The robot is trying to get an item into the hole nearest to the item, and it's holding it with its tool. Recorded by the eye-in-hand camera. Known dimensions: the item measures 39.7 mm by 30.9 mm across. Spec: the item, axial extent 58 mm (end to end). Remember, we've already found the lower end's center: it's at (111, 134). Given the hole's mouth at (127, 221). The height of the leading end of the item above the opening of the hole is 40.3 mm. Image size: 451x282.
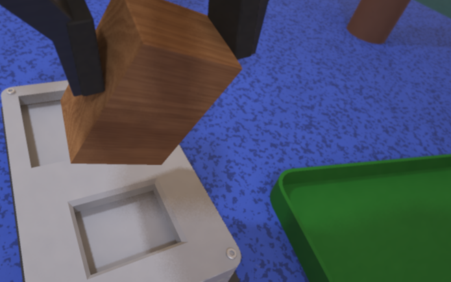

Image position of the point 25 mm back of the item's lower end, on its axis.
(137, 93)
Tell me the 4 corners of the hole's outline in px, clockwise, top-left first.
(72, 204), (155, 181), (182, 239), (90, 272)
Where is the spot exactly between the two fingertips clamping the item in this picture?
(162, 57)
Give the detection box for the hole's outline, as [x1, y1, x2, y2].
[72, 181, 182, 272]
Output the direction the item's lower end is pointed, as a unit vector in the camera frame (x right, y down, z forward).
[-0.51, 0.69, 0.52]
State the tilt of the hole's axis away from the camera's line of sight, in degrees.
31°
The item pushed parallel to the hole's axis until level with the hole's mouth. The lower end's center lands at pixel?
(105, 190)
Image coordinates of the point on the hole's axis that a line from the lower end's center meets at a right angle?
(136, 165)
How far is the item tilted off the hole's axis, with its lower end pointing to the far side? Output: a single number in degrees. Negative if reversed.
0
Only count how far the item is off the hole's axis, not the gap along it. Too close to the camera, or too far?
Too far.
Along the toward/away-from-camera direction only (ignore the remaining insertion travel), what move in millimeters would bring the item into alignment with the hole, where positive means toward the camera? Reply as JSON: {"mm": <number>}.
{"mm": 15.3}
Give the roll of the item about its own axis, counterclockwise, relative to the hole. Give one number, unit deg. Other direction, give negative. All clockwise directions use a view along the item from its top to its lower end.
-3
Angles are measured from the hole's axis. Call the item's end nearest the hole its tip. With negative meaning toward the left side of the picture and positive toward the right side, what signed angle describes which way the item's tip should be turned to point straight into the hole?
+20°
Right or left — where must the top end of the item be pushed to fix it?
It must be pushed to the left.
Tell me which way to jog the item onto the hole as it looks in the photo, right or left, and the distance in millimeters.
Right, 12.1 millimeters
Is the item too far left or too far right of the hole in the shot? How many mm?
Left, 12.1 mm
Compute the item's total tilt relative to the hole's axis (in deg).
20°
